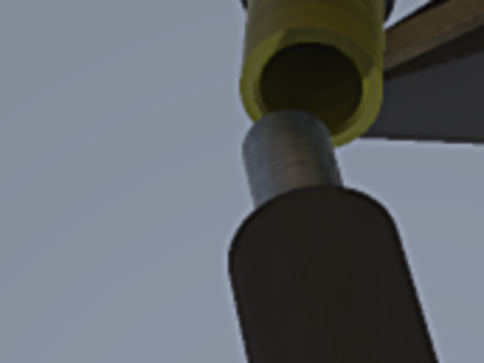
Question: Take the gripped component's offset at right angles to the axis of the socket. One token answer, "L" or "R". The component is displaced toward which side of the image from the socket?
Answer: L

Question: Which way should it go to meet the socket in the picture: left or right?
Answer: Right

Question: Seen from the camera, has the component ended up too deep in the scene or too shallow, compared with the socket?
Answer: Too deep

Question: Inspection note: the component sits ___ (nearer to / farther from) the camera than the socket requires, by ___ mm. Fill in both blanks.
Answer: Farther from, 5.3 mm

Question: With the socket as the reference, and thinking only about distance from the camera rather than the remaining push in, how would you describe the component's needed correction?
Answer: Closer to the camera

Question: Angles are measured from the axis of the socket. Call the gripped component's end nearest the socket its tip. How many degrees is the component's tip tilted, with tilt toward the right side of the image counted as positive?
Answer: -12°

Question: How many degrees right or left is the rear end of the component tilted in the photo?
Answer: 12° right.
